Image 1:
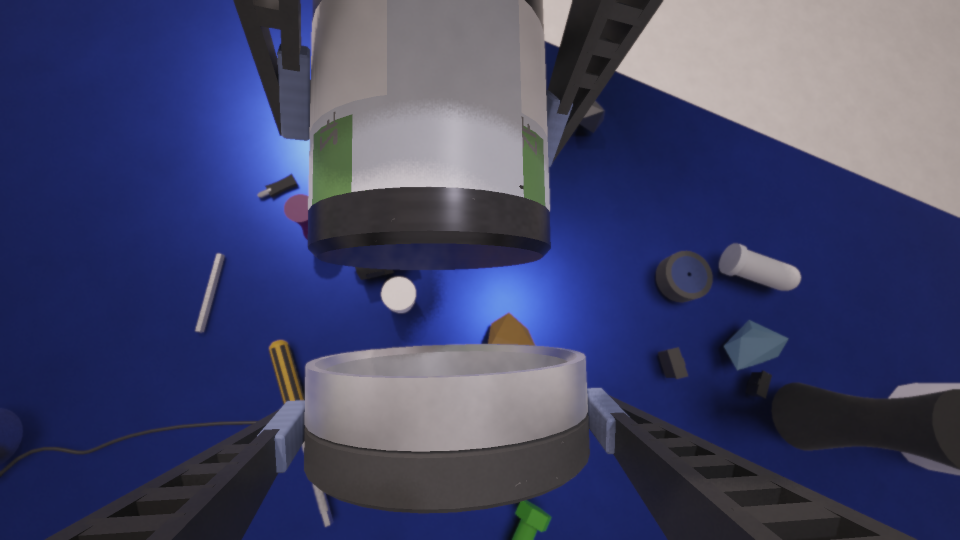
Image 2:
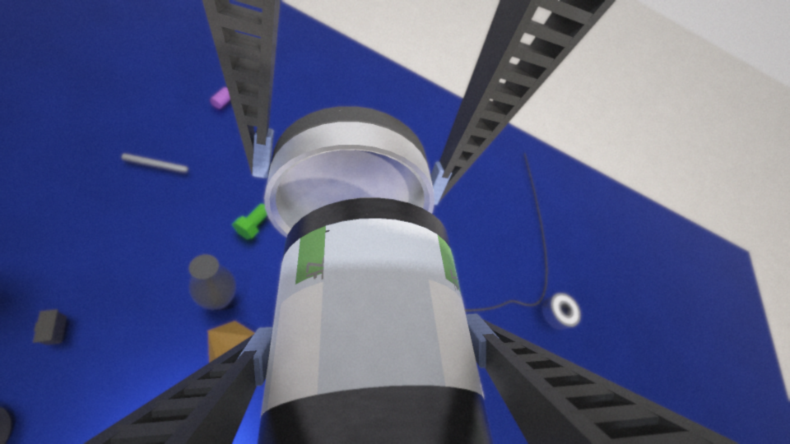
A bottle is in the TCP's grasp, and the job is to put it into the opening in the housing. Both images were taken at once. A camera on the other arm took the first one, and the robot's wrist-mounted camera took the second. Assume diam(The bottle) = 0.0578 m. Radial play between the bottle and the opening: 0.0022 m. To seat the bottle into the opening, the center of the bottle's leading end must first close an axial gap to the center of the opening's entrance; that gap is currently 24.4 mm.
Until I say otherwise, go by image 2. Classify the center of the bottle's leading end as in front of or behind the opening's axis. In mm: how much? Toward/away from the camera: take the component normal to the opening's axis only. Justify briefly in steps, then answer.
Image 2: leading end at (368, 247), opening at (352, 210)
Image 1: leading end at (433, 260), opening at (448, 355)
Let g be the gap along the axis, d the offset away from image 2's camera, and s the offset to the right in image 2
s ≈ 5.8 mm
In image 2 it looks 13.5 mm out along the axis: 0.76 g + 0.65 d - 0.02 s = 13.5
In image 1 it looks 23.3 mm out along the axis: 0.99 g + 0.1 d - 0.03 s = 23.3
Solving: g = 24.5 mm, d = -7.7 mm
So: in front, 7.7 mm
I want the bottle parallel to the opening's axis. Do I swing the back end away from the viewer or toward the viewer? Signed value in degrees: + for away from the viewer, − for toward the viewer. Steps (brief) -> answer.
If it were straight, the bottle would be seen about 56° from end-on
It's seen about 56° from end-on
Its back end leans 56 - 56 = 0°
So: 0
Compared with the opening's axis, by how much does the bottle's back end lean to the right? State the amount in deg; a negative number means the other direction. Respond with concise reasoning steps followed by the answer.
Leading end at (368, 247)
50 mm back along its center line: (374, 398)
If it were straight, that would be at (375, 398)
The difference has a component of 1.2 px to the left
At about 3.67 px/mm, that's 1.2 / 3.67 = 0.3 mm
Its back end leans asin(0.3 / 50) = 0° that way
So: 0
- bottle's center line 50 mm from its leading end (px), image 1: (432, 67)
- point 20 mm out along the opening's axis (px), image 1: (447, 280)
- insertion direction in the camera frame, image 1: [0.02, 1.00, -0.09]
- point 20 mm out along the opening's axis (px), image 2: (352, 249)
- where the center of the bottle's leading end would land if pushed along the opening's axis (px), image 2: (365, 197)
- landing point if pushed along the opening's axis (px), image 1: (434, 360)
